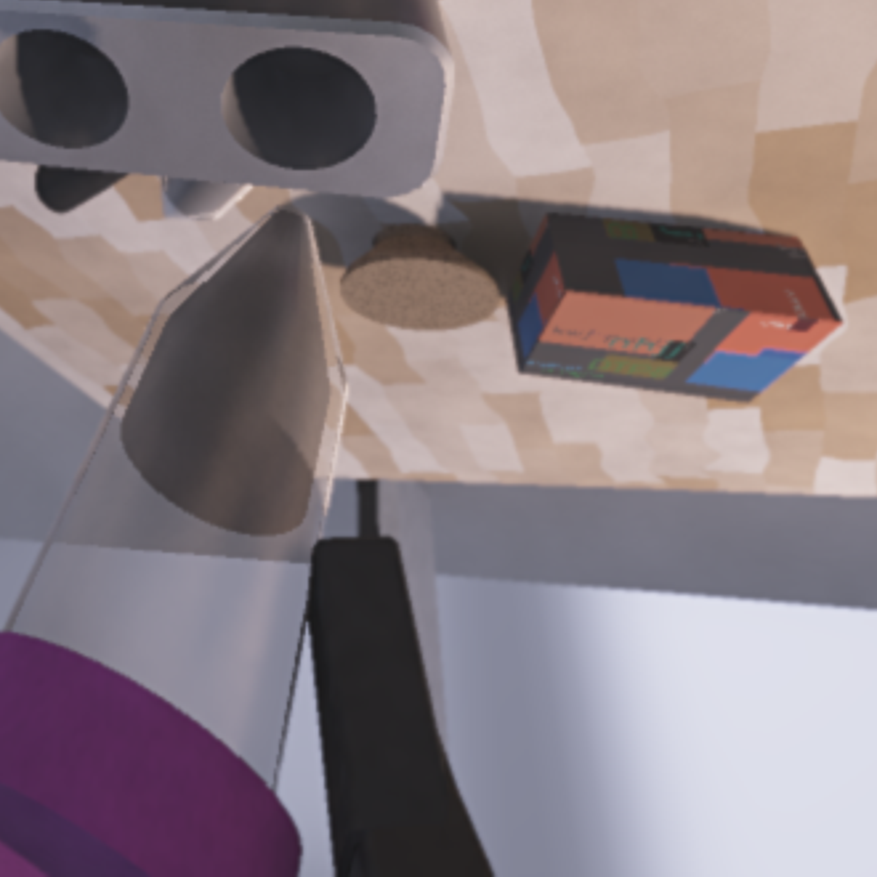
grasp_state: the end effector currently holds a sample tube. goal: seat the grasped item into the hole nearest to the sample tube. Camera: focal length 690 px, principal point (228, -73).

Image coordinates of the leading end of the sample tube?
(290, 220)
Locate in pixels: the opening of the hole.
(297, 111)
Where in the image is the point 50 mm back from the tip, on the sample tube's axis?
(165, 607)
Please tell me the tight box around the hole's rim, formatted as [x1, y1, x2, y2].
[221, 46, 376, 170]
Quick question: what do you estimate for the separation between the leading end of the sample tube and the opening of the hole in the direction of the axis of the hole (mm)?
21.4 mm
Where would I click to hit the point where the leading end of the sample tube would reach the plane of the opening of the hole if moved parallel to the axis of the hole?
(297, 129)
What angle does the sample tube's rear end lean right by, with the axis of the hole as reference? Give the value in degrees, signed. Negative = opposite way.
-11
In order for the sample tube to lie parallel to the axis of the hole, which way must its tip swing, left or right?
Left
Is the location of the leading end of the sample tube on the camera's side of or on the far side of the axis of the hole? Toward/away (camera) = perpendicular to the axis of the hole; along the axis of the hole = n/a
Far side
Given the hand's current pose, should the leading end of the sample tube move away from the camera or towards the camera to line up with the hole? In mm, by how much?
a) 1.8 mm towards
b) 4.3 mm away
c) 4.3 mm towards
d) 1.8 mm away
c
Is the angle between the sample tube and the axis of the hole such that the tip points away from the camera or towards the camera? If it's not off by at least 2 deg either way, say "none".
none
